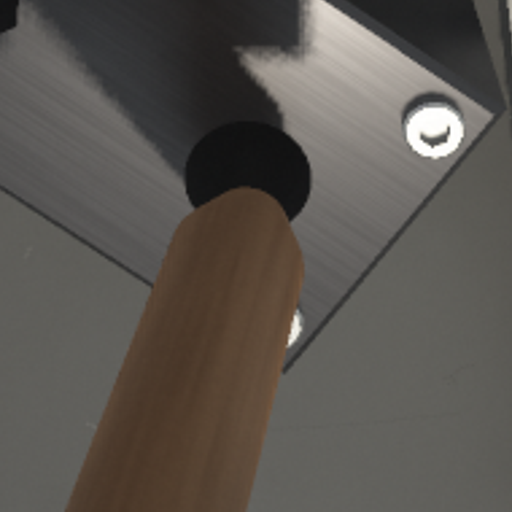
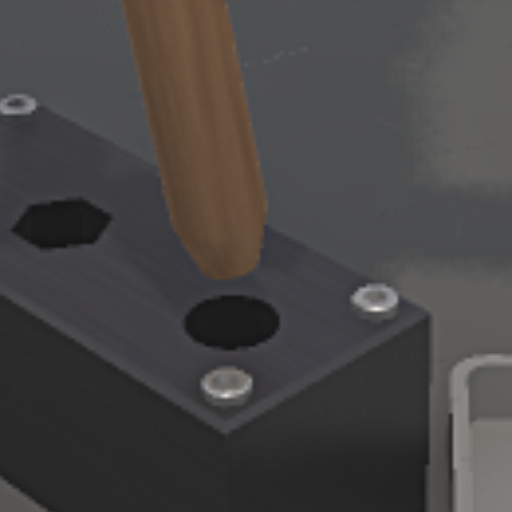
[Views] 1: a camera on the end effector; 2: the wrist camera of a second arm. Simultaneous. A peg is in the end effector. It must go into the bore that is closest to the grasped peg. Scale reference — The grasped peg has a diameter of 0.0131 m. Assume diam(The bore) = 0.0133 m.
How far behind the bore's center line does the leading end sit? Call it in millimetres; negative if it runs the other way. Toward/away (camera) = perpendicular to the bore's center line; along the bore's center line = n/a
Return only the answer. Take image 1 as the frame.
0
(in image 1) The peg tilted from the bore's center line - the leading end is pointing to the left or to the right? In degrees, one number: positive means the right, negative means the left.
9
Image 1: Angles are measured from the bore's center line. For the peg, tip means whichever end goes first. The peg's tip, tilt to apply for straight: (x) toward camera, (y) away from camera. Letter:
x
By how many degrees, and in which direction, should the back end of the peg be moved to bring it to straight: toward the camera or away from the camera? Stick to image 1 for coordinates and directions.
2°, away from the camera
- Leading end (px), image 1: (248, 224)
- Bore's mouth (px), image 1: (247, 179)
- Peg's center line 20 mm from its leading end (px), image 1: (214, 330)
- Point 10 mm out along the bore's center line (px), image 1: (248, 228)
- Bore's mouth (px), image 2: (231, 322)
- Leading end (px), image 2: (229, 264)
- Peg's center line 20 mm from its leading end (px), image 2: (201, 132)
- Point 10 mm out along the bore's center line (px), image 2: (229, 260)
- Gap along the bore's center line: 9 mm
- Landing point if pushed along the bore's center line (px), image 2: (232, 321)
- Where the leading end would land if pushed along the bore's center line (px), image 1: (247, 178)
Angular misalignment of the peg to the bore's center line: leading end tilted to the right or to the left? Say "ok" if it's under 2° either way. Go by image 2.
Right
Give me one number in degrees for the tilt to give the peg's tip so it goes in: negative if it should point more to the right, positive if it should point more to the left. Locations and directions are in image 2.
+9°
